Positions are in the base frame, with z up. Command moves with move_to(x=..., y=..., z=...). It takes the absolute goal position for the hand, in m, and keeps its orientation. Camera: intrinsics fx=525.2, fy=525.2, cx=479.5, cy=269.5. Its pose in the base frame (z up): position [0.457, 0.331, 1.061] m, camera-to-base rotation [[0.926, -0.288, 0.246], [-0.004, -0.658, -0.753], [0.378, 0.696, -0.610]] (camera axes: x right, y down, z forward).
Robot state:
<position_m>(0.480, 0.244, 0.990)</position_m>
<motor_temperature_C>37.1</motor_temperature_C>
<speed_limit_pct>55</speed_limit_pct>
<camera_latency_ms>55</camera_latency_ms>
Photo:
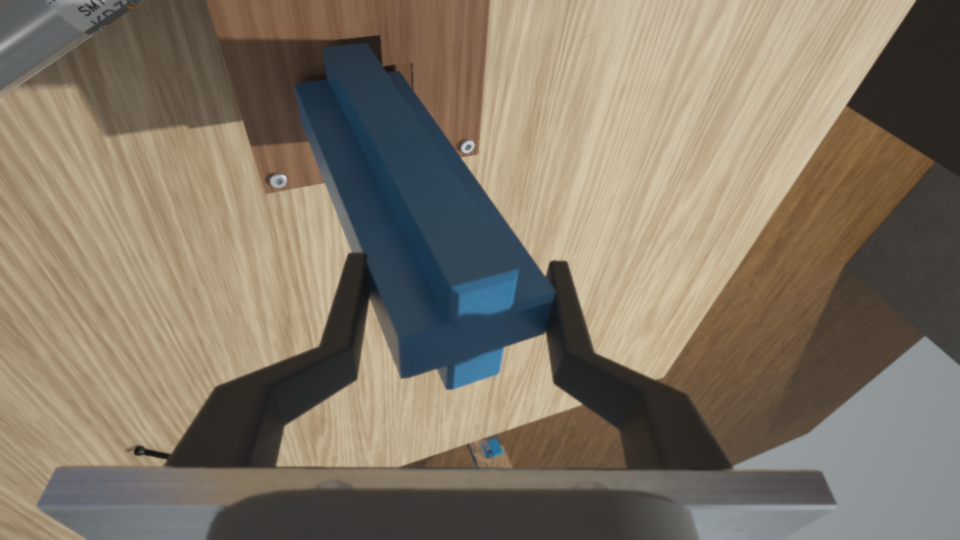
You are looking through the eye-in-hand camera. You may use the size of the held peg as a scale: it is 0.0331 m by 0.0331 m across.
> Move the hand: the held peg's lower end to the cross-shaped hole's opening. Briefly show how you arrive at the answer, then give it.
Now at (0.480, 0.244, 0.990)
Move by (0.005, 0.000, -0.002)
x: 0.480 + 0.005 = 0.485
y: 0.244 + 0.000 = 0.244
z: 0.990 - 0.002 = 0.988
=> move_to(x=0.485, y=0.244, z=0.988)
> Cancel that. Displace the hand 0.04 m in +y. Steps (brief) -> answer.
Now at (0.480, 0.244, 0.990)
Move by (0.000, 0.040, 0.000)
x: 0.480 + 0.000 = 0.480
y: 0.244 + 0.040 = 0.284
z: 0.990 + 0.000 = 0.990
=> move_to(x=0.480, y=0.284, z=0.990)
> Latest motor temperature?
37.1 C
